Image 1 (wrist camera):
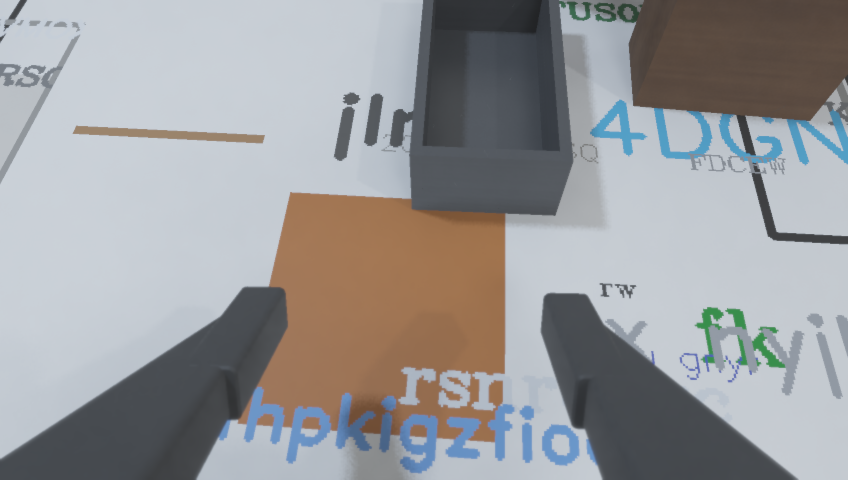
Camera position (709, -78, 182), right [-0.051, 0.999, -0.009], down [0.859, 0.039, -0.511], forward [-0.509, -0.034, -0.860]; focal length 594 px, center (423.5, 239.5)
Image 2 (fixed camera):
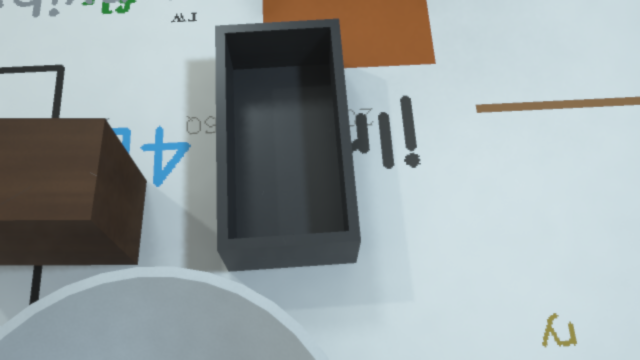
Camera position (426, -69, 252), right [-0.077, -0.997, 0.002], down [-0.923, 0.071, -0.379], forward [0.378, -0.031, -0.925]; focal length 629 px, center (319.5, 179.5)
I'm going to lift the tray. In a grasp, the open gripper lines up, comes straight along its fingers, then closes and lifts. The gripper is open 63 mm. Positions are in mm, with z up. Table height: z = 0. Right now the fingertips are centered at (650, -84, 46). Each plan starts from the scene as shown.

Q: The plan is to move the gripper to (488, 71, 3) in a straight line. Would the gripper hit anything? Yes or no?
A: Yes

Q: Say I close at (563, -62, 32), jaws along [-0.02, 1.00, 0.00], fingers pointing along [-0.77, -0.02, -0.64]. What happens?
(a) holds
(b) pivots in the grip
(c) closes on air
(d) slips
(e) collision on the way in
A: a

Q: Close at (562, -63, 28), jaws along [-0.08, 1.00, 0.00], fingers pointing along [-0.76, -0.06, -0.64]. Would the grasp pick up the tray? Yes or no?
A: Yes
